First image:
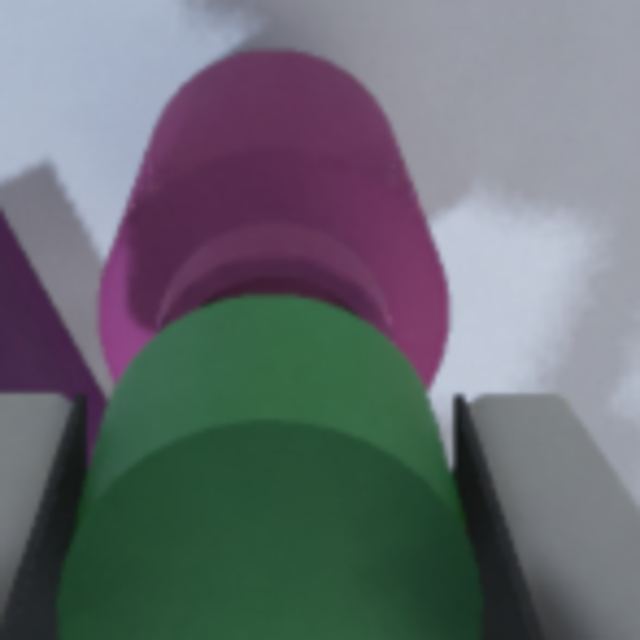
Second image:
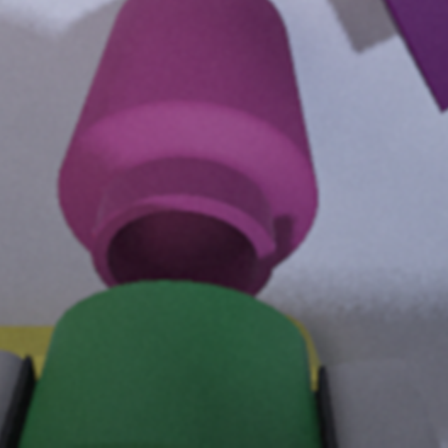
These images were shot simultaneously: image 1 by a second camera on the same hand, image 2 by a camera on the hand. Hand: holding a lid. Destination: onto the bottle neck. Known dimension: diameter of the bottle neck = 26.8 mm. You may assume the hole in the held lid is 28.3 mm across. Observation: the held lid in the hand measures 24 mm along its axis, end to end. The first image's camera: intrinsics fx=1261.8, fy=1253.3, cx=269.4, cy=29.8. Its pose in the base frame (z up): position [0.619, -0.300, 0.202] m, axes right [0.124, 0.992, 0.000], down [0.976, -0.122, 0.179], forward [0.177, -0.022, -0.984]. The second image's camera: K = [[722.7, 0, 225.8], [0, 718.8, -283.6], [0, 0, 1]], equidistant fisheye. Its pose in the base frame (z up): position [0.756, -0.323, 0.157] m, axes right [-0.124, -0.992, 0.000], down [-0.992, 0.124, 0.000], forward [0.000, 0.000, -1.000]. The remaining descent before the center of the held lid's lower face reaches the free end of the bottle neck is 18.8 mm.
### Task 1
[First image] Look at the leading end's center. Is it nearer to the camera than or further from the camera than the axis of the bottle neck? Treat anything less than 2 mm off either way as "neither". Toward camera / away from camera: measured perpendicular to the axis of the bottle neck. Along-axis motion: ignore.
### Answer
neither
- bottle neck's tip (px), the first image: [274, 371]
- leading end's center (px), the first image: [269, 453]
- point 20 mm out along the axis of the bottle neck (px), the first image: [275, 467]
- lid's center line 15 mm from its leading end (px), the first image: [269, 546]
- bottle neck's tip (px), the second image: [182, 263]
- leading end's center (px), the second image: [179, 359]
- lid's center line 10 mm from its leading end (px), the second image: [174, 418]
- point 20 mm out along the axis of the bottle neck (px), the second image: [174, 362]
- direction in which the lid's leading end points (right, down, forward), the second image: [0.00, 0.00, 1.00]
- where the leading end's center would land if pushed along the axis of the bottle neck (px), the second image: [185, 267]
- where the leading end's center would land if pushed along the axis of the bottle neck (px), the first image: [269, 365]
